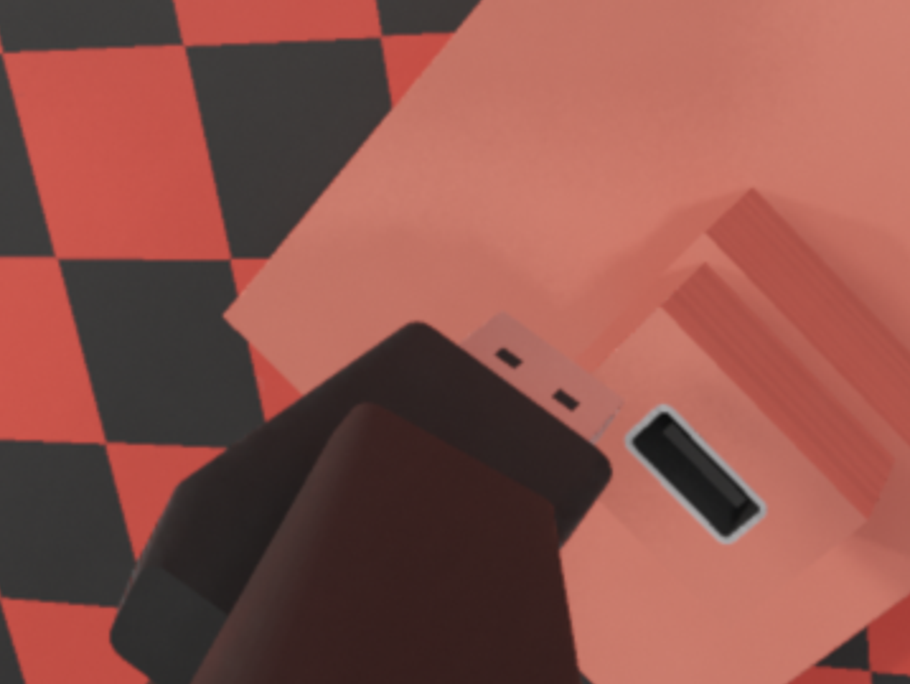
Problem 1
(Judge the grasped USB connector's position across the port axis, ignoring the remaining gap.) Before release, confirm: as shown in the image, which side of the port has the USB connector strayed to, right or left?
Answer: Left
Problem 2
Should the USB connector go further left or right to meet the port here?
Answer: right
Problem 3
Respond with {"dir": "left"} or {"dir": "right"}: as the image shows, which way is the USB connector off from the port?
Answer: {"dir": "left"}
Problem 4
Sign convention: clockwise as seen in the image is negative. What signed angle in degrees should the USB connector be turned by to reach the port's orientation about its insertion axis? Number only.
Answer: -11
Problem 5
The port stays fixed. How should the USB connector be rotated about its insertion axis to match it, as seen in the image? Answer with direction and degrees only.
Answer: clockwise 11 degrees
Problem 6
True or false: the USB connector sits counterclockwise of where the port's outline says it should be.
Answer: True.
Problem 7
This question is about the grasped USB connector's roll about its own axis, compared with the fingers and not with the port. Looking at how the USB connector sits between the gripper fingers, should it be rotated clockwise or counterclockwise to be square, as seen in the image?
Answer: Clockwise
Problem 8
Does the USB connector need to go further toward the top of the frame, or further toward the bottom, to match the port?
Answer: Further toward the bottom
